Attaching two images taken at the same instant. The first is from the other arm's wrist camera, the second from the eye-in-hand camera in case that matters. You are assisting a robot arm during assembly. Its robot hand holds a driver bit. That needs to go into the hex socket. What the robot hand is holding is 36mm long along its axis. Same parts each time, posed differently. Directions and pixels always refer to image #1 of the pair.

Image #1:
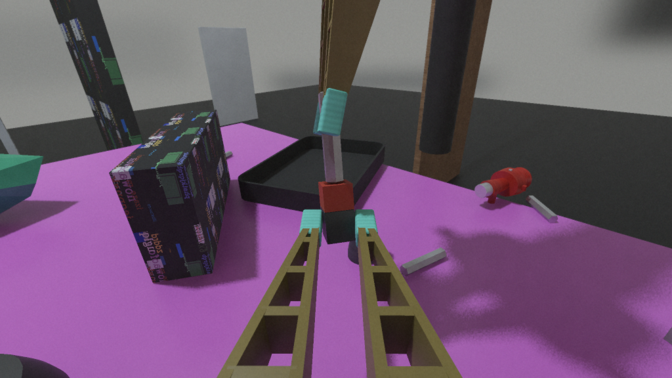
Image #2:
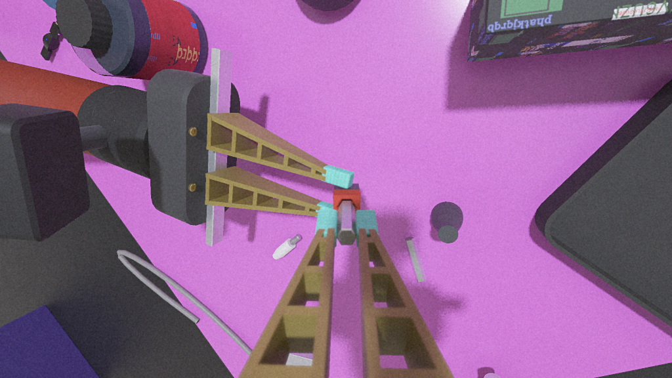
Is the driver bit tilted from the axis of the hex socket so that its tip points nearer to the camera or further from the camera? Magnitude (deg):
0°
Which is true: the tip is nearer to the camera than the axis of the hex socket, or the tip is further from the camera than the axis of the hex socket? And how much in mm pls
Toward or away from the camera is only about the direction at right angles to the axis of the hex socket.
0 mm
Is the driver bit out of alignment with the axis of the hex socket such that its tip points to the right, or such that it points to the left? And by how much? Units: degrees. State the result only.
0°
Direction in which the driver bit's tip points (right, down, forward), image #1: [0.08, 0.98, 0.19]

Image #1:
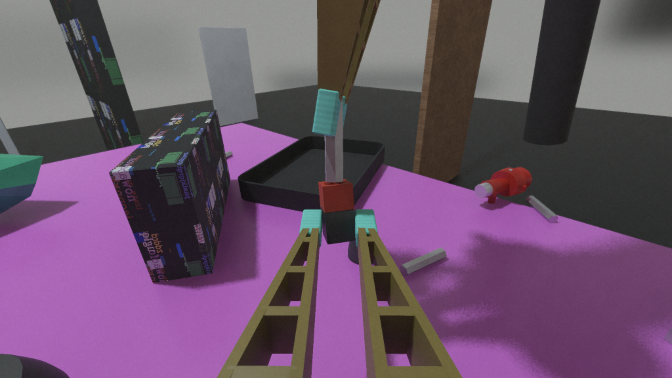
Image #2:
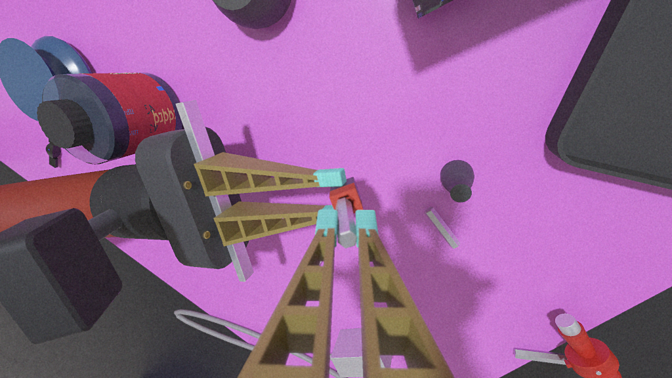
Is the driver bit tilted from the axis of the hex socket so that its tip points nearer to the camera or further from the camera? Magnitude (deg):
Nearer, 2°
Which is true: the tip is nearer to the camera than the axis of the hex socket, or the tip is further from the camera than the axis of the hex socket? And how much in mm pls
Nearer, 1 mm
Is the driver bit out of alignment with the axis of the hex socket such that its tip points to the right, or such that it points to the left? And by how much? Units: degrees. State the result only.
Left, 4°
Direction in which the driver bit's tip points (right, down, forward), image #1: [0.02, 0.99, 0.16]

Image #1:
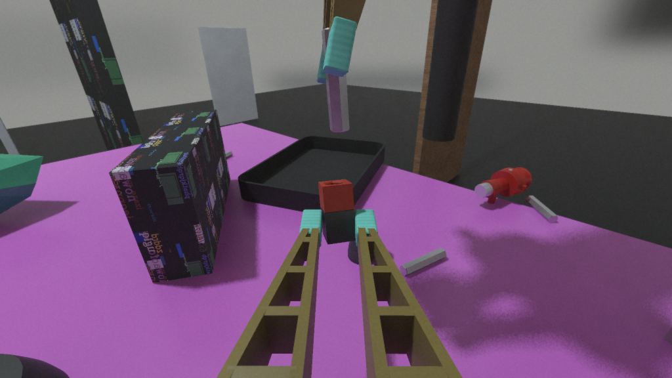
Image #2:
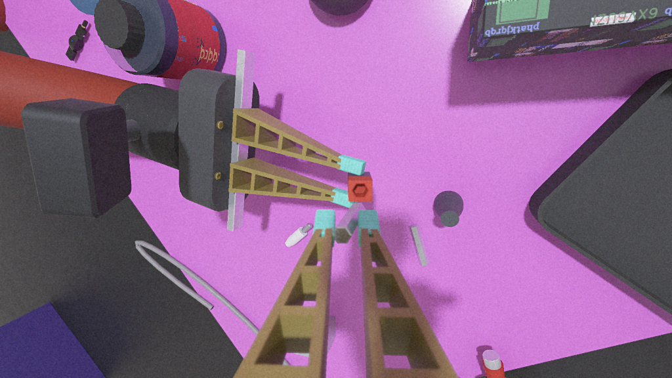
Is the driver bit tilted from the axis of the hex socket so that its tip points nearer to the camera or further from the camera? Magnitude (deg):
Further, 12°
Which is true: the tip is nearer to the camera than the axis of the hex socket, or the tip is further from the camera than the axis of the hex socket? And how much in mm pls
Nearer, 1 mm
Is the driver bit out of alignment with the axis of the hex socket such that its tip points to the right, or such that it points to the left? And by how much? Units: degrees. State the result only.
0°
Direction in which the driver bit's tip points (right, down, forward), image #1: [0.08, 0.92, 0.39]

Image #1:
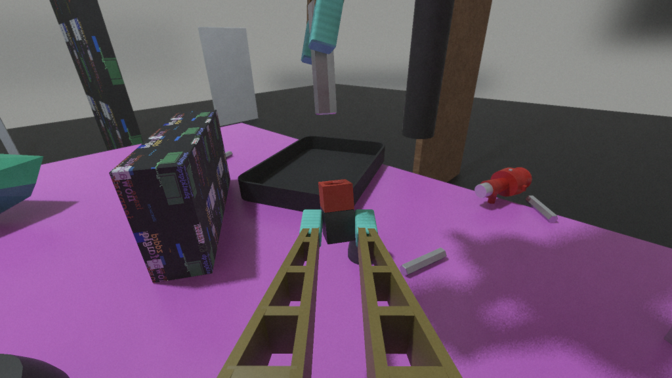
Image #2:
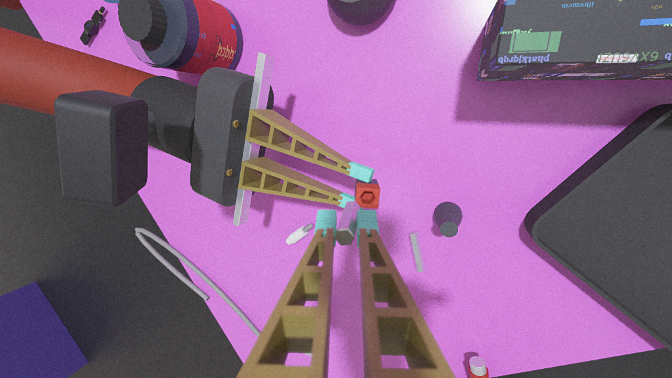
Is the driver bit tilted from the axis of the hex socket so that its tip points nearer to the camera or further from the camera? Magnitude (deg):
Further, 5°
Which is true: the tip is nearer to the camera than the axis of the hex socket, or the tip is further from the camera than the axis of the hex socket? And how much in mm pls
Nearer, 10 mm
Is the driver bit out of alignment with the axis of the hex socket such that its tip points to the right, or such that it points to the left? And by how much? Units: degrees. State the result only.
Left, 1°
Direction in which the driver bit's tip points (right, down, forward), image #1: [0.05, 0.96, 0.28]
